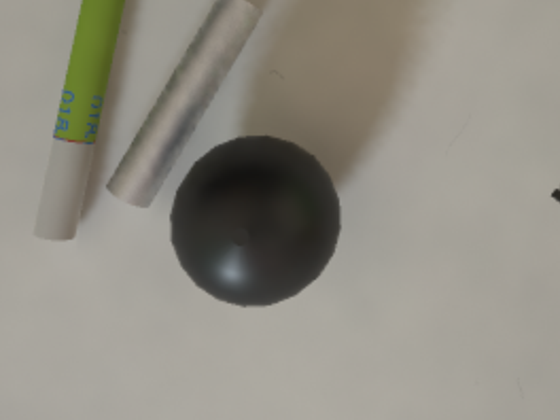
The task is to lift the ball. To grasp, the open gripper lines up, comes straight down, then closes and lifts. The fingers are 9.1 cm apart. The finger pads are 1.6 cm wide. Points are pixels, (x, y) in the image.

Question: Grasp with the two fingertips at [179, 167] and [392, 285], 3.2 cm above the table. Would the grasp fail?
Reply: No.
